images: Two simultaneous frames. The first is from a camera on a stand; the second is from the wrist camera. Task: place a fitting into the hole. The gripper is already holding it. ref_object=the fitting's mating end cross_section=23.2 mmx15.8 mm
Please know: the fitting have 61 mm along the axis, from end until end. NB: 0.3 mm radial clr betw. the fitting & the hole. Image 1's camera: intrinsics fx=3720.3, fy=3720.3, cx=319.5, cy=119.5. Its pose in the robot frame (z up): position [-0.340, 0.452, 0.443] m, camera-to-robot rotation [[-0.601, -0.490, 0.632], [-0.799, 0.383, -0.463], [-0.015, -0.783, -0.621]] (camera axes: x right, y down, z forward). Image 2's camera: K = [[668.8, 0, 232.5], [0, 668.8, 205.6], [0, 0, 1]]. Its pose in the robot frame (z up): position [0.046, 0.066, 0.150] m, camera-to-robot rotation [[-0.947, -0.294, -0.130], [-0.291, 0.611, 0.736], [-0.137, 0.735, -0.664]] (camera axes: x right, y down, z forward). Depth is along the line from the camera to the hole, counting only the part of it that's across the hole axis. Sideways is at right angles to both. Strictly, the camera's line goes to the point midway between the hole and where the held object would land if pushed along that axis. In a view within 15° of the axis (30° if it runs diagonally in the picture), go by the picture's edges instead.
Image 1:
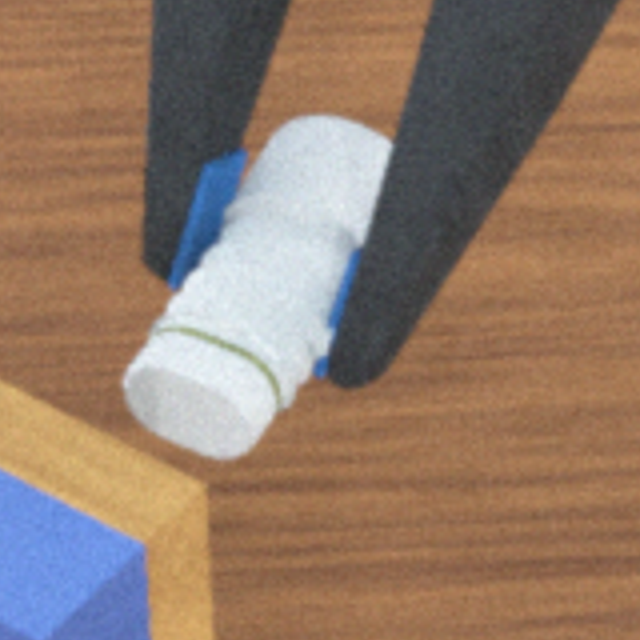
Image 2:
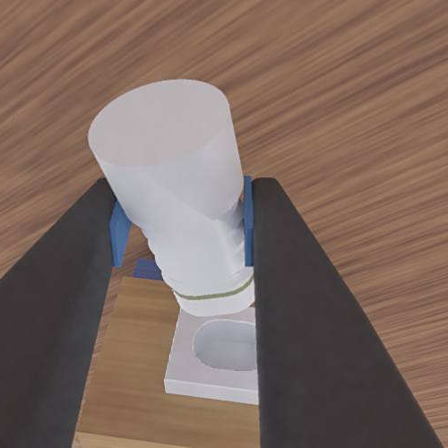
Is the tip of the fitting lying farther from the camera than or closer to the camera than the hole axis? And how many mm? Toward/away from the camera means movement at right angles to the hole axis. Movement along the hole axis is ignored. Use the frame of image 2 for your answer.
Farther, 0.4 mm
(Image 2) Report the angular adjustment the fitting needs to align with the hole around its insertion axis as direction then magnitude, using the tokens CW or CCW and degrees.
CW 8
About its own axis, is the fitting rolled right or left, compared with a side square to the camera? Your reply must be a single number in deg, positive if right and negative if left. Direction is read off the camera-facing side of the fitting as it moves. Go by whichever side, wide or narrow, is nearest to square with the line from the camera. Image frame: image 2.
-17
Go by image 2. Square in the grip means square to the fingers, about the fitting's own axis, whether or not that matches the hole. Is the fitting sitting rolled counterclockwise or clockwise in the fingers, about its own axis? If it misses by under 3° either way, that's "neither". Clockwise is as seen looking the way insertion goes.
neither
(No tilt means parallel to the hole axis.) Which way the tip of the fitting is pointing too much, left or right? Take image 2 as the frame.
It points too much to the right.
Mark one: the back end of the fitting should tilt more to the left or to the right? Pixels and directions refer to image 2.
right
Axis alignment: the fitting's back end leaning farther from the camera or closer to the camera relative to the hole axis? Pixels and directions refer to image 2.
Farther
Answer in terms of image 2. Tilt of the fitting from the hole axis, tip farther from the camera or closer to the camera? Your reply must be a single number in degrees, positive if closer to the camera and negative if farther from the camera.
2
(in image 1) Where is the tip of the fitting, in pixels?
[187, 412]
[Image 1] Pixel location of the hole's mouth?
[96, 522]
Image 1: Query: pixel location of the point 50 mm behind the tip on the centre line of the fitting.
[320, 225]
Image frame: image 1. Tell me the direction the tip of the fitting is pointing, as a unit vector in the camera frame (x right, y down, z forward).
[-0.42, 0.57, -0.71]
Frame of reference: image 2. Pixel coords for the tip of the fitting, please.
[219, 292]
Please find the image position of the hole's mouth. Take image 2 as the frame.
[232, 344]
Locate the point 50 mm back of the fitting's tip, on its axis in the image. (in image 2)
[171, 159]
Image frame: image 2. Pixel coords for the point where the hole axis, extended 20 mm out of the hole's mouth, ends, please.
[232, 307]
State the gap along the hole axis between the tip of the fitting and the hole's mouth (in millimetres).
27.2 mm
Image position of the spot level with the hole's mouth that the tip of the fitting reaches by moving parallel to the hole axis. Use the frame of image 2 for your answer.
[220, 343]
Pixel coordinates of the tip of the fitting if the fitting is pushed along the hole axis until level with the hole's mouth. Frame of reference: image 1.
[77, 512]
